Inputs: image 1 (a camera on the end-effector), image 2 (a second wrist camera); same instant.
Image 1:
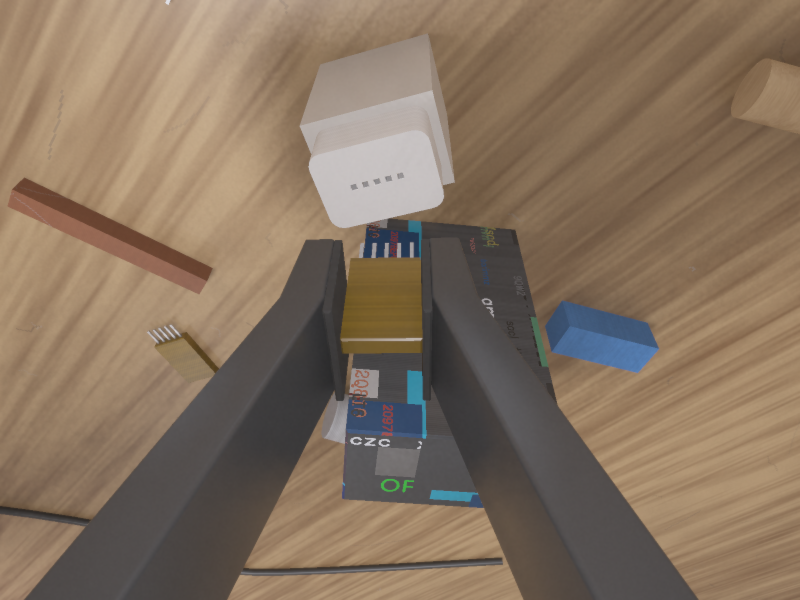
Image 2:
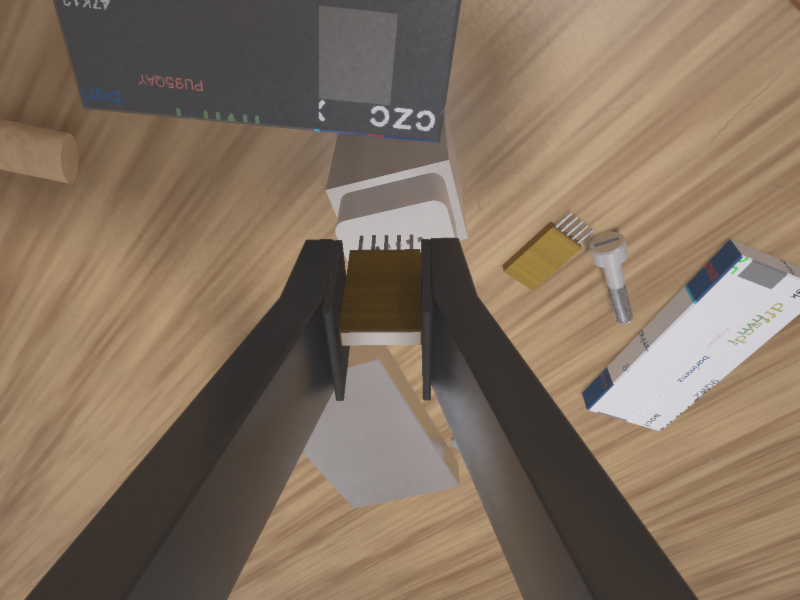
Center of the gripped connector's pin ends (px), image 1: (387, 244)
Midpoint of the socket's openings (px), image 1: (377, 181)
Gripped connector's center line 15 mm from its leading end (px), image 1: (384, 291)
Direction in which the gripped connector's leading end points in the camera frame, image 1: [0.01, -0.66, 0.75]
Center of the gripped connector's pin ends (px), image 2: (386, 236)
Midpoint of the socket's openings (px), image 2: (398, 244)
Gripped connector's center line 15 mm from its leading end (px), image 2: (384, 283)
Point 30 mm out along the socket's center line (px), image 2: (395, 338)
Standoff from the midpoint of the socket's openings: 9.7 mm
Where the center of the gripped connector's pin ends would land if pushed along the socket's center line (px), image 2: (388, 210)
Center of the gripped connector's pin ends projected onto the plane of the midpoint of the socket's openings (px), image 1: (388, 218)
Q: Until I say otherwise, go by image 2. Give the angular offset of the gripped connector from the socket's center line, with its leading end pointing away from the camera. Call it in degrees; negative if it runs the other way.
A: 0
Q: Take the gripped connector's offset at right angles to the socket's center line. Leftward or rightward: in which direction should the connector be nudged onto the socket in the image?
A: Rightward
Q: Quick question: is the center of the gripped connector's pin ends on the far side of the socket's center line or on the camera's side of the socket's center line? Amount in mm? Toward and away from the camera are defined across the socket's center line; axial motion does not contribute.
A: 8.9 mm to the camera's side
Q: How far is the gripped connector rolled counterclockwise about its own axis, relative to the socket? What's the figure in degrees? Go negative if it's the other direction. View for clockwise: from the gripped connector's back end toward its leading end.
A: -14
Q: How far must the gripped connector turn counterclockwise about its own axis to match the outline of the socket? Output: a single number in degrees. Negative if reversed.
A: 14
